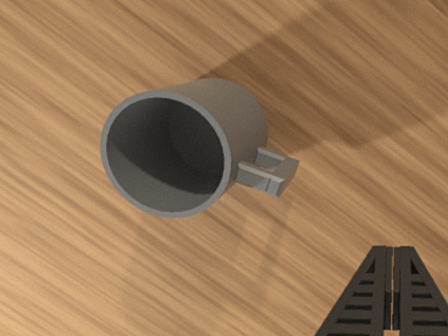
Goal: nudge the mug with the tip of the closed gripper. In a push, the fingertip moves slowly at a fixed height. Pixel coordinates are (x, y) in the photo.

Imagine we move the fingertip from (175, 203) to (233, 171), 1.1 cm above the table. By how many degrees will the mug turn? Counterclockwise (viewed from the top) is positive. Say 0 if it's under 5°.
27
